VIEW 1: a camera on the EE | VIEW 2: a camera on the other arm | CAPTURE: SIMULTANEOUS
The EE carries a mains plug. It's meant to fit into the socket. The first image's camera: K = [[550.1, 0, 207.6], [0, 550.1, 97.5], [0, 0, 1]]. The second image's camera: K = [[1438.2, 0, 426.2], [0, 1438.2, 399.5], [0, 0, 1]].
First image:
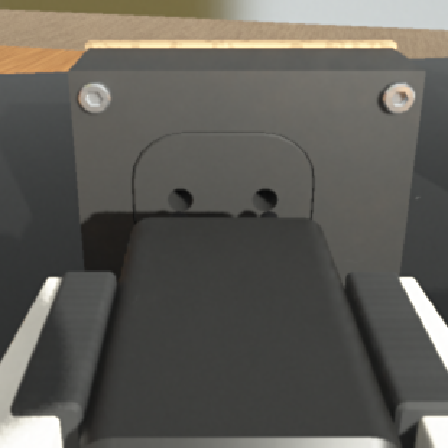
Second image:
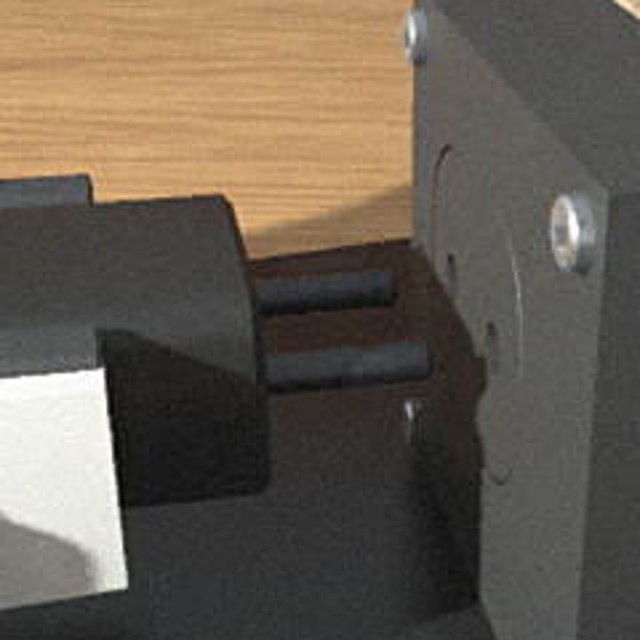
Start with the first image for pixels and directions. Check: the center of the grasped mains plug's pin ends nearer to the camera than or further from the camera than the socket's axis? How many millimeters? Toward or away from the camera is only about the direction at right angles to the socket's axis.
1 mm further
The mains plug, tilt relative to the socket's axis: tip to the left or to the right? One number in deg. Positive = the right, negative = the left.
0
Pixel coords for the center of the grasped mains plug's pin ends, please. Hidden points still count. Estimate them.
[223, 219]
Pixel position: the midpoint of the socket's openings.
[222, 199]
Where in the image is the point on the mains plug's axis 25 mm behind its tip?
[227, 296]
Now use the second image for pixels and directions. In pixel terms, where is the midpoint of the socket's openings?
[471, 311]
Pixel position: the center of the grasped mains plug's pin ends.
[410, 321]
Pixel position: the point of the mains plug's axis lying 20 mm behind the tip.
[234, 337]
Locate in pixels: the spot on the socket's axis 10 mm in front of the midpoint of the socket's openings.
[386, 318]
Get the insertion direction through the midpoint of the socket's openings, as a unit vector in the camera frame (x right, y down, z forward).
[0.98, -0.10, 0.19]
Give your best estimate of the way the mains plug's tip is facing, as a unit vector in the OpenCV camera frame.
[0.98, -0.10, 0.19]
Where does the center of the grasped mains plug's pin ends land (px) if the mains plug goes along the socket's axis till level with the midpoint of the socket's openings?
[471, 316]
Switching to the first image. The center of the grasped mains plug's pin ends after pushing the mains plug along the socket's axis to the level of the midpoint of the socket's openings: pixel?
[222, 202]
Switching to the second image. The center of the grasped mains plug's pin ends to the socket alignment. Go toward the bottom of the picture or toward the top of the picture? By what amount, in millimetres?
1 mm up
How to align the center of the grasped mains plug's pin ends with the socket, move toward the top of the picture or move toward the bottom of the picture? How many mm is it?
1 mm up
